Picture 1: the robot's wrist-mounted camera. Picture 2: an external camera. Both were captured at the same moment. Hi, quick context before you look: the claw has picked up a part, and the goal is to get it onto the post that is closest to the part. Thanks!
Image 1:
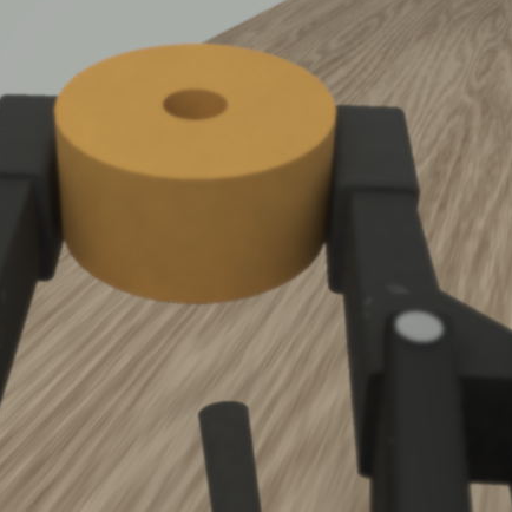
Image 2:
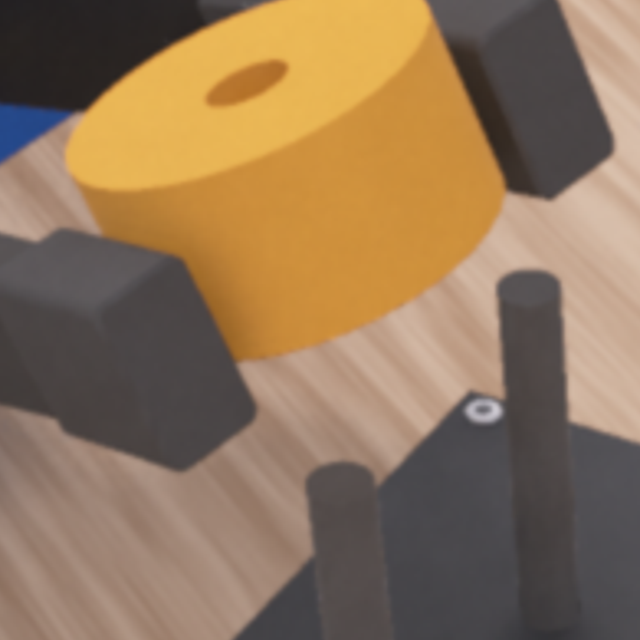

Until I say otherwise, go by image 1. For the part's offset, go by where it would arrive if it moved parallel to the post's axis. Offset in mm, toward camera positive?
-1.7 mm
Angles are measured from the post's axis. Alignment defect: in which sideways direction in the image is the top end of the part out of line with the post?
Right
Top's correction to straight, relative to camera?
19° away from the camera.
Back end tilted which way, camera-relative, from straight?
Toward the camera.
